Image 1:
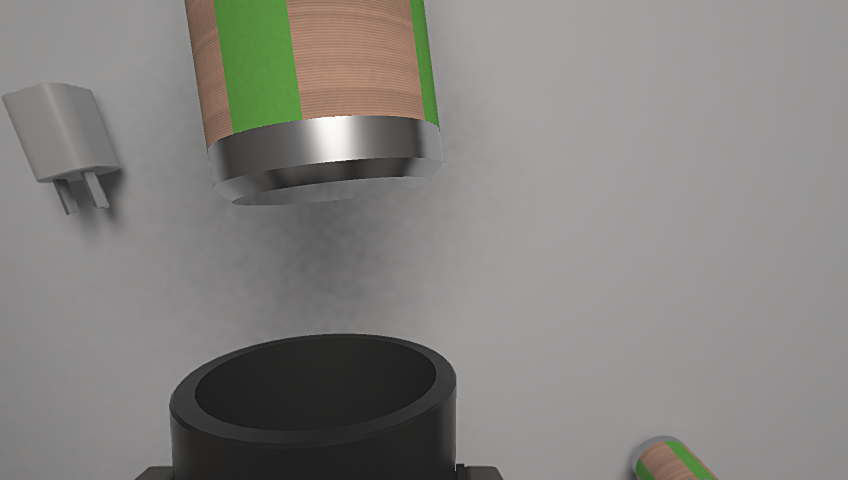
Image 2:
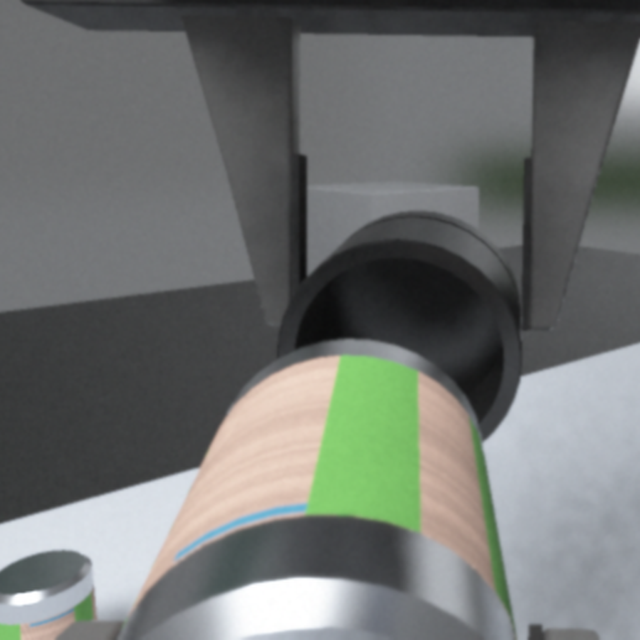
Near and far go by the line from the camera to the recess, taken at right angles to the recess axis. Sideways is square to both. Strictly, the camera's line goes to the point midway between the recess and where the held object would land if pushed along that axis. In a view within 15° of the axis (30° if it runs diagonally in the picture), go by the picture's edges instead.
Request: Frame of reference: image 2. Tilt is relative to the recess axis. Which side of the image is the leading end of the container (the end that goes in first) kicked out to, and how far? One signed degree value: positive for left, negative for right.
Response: 8°

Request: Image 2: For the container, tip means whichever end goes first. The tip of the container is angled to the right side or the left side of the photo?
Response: It is angled to the left side.

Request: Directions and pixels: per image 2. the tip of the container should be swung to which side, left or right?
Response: right

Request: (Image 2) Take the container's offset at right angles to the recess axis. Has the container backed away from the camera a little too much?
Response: Yes

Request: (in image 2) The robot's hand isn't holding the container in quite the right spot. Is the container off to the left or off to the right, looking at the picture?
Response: It's off to the left.

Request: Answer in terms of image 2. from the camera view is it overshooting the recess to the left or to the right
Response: to the left
